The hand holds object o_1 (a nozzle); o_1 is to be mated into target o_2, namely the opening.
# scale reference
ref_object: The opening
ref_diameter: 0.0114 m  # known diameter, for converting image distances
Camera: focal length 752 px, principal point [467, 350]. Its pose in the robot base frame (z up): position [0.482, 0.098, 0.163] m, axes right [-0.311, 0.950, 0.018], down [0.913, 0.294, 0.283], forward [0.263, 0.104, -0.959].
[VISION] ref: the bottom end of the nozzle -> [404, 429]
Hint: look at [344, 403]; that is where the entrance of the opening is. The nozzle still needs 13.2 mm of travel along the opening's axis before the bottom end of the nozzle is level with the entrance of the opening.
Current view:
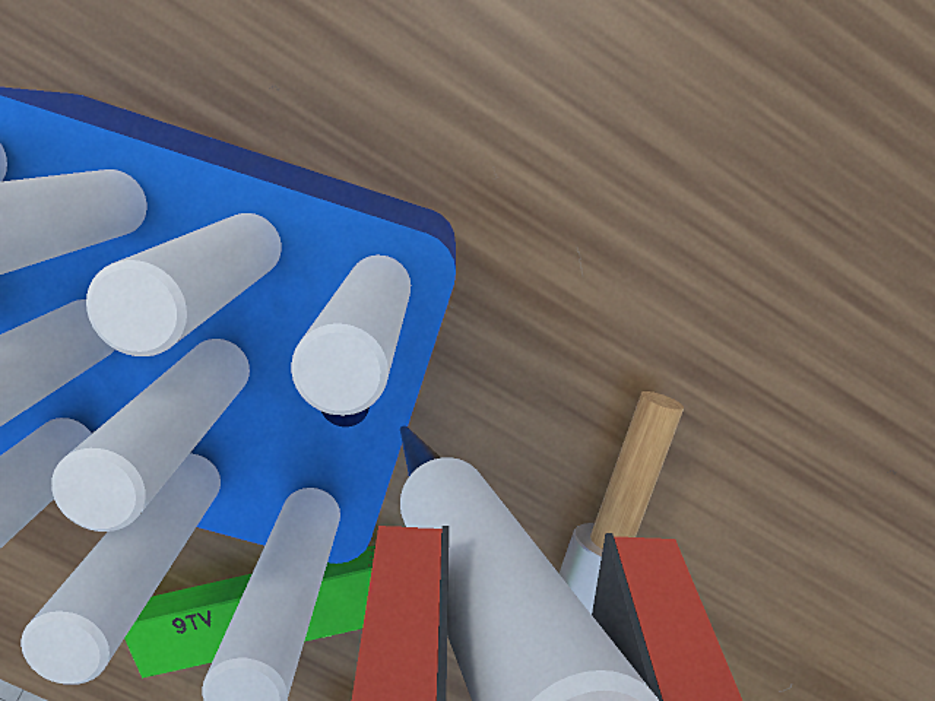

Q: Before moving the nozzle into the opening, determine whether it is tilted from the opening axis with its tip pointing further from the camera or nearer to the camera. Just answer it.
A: further

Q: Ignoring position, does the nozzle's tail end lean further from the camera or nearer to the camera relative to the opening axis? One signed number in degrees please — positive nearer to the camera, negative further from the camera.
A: 11

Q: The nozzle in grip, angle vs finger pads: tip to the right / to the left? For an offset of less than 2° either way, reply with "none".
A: left

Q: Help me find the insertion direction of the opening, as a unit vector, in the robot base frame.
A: [0.00, 0.00, -1.00]

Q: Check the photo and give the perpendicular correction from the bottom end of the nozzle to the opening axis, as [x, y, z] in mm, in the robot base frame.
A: [3.5, -13.9, 0.0]

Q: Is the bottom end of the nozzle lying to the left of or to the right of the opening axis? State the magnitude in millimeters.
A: right, 14 mm

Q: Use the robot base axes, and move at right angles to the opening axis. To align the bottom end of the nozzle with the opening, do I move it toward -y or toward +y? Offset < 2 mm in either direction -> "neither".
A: -y

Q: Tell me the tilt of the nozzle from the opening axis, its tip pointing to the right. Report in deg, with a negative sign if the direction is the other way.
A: -9

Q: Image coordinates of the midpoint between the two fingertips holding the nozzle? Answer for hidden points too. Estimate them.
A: [518, 603]

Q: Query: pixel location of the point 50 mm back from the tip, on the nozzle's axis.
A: [450, 510]

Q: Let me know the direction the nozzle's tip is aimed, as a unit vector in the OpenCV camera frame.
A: [-0.22, -0.13, 0.97]

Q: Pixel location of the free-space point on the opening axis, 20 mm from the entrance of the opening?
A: [330, 438]

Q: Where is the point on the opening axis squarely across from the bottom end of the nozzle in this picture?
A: [335, 425]

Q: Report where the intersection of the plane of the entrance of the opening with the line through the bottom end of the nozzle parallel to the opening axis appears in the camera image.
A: [407, 407]
